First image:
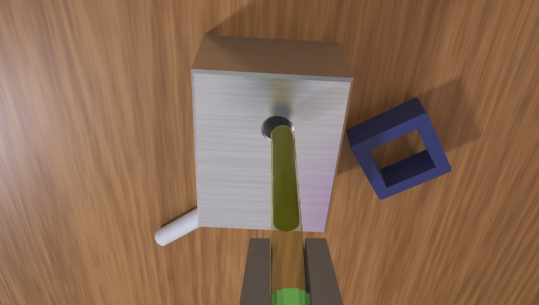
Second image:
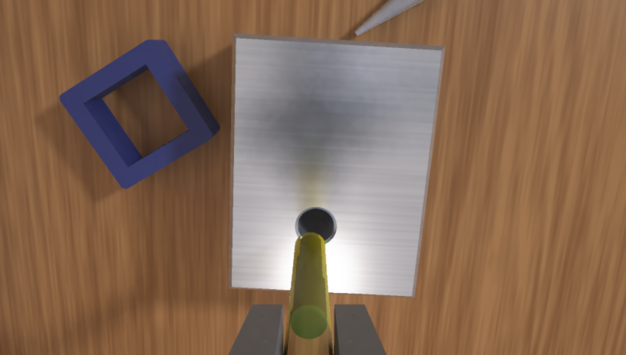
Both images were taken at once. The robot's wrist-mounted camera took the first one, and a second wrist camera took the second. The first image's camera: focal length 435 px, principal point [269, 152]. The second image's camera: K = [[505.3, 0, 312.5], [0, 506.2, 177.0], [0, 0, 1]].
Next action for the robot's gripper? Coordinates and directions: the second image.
Swing the grasped tube's back end 3° to the far side, pivoting on its tip. Shift the grasped tube 2.0 mm right and 3.1 mm to the near side. Then slide it straight in.
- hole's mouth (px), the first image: [277, 129]
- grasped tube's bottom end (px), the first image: [282, 134]
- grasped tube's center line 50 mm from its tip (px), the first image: [286, 221]
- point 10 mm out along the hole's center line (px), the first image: [277, 141]
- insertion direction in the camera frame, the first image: [0.00, -0.56, 0.83]
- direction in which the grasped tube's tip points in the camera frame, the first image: [0.00, -0.60, 0.80]
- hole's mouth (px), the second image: [315, 226]
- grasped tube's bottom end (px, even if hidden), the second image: [310, 245]
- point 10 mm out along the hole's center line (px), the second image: [316, 237]
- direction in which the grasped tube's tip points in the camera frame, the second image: [0.00, -0.21, 0.98]
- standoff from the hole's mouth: 9.1 mm
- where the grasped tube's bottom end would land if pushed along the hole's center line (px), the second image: [310, 235]
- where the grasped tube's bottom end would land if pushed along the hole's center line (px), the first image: [282, 123]
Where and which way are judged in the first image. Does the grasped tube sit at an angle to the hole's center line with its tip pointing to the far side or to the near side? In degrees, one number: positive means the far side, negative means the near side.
-3
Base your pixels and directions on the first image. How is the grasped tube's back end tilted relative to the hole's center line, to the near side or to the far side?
far side
